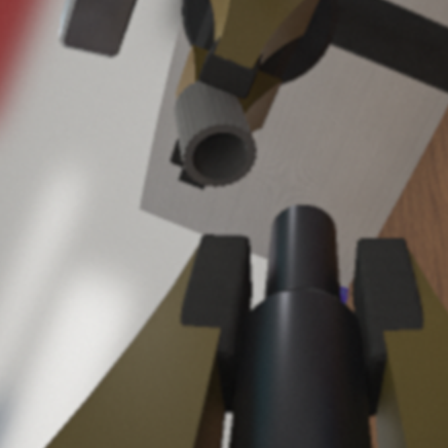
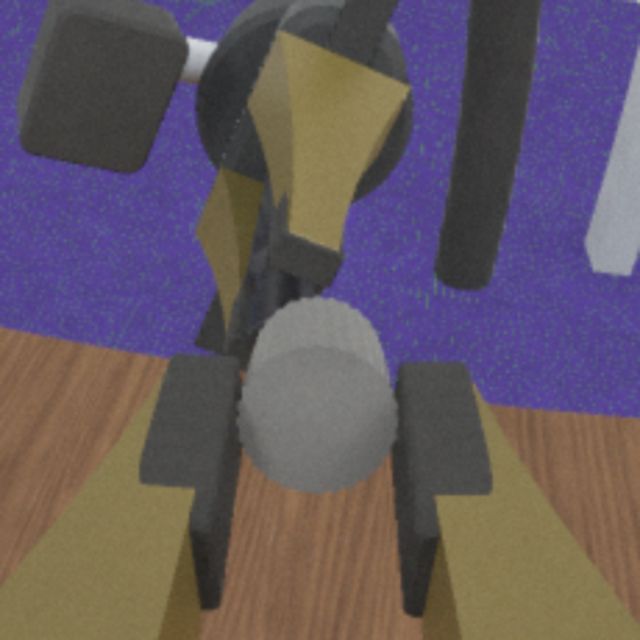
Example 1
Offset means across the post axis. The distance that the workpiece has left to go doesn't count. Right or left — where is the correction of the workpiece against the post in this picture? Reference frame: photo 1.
Right

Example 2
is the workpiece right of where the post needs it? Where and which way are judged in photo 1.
no

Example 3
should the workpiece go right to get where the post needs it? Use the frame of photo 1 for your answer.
yes

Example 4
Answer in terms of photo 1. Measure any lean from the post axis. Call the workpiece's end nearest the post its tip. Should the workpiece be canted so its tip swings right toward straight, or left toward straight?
Left

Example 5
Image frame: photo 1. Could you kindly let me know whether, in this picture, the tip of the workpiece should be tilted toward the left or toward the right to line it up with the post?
The tip should be tilted toward the left.

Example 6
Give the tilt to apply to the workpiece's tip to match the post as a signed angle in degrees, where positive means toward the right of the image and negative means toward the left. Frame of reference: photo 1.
-18°

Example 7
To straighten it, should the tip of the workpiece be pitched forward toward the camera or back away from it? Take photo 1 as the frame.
The tip should be pitched forward toward the camera.

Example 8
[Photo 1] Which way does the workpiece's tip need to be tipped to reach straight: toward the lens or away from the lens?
Toward the lens, by 4°.

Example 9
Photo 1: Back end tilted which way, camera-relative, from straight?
Toward the camera.
